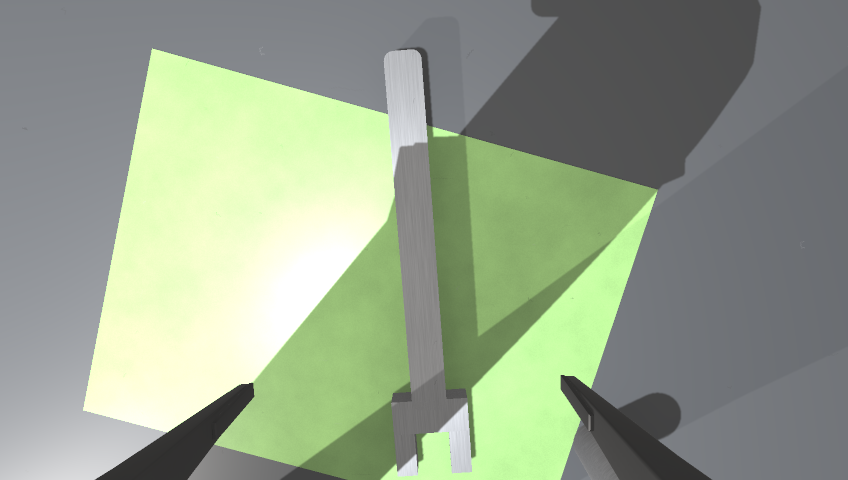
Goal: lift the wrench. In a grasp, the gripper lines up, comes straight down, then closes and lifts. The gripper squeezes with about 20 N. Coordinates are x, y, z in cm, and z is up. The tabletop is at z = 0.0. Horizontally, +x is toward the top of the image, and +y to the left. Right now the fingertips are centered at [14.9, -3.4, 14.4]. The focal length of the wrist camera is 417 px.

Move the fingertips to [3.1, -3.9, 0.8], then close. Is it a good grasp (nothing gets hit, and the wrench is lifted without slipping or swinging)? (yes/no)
no
